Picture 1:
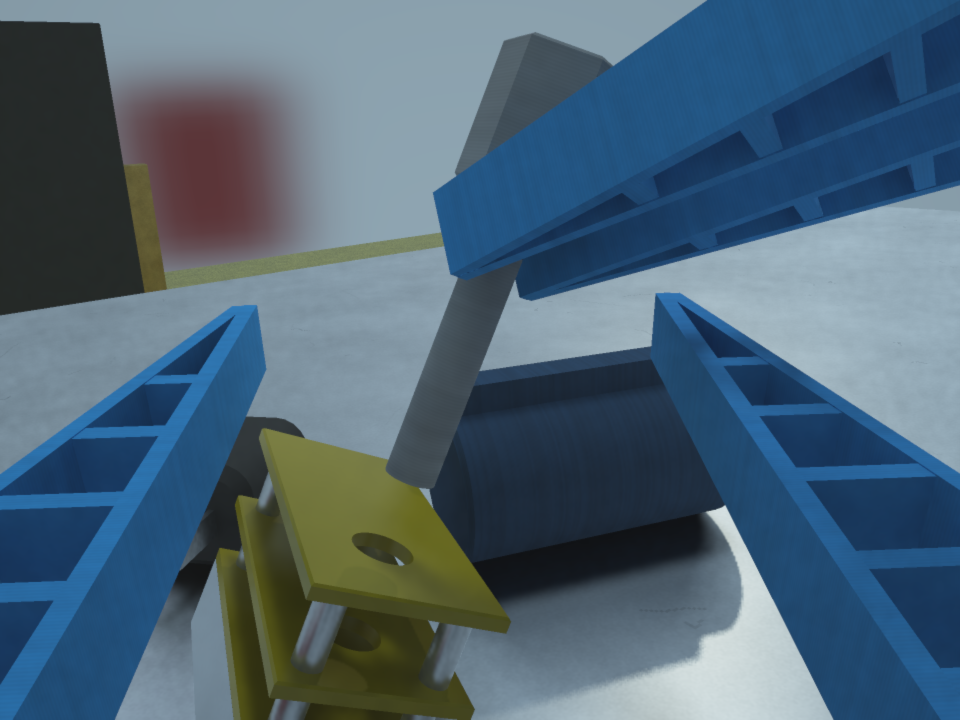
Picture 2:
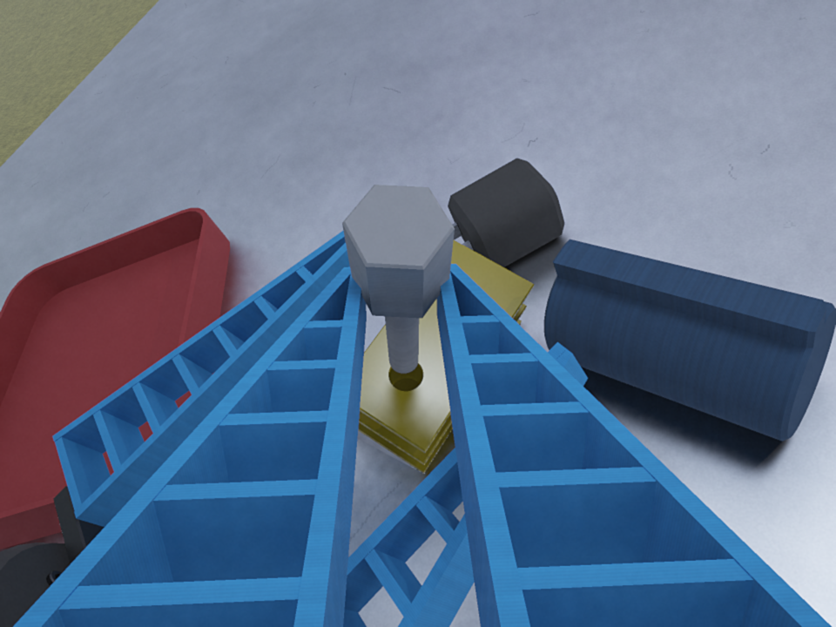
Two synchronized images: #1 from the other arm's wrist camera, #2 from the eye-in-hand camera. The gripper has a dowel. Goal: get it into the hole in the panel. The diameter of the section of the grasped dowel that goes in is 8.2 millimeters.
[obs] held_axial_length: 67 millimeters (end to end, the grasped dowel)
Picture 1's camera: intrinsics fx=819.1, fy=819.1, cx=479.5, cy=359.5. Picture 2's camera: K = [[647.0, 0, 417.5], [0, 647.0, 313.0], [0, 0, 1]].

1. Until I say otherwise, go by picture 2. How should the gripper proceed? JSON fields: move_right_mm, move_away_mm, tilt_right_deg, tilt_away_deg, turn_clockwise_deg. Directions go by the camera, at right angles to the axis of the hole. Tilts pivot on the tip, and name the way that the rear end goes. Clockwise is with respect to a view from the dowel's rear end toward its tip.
{"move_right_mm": 0.5, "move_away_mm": 0.2, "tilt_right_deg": 0, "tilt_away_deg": 0, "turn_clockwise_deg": 0}
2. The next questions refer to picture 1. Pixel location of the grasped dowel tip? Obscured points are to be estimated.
x=409, y=476
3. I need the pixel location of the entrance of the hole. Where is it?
x=382, y=548
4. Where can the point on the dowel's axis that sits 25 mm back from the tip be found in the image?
x=467, y=328
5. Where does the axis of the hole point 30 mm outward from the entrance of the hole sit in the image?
x=449, y=374
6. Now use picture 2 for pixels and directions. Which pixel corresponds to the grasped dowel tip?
x=403, y=359
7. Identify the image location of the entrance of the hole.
x=406, y=374
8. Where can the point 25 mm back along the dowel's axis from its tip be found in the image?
x=402, y=321
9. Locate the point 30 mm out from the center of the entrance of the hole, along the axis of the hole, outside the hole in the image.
x=404, y=333
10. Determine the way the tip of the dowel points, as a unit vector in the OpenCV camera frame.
[0.00, 0.43, 0.90]
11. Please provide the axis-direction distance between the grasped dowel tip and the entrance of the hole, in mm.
12.7
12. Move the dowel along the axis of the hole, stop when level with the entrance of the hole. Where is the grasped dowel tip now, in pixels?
x=404, y=375
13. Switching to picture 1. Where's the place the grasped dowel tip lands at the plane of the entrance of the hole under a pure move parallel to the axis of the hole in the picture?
x=382, y=549
